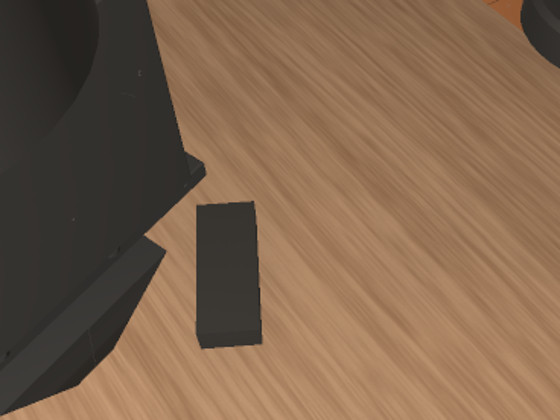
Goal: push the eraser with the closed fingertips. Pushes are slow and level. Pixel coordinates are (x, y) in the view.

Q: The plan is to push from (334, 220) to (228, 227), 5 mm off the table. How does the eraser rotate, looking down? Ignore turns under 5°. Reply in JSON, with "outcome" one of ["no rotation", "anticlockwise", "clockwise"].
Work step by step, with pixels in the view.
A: In the view, it goes mostly left.
The center of mass is at (228, 272).
The push's line passes above the center of mass.
Pushing left, above the center of mass, turns it counterclockwise.
Answer: {"outcome": "anticlockwise"}
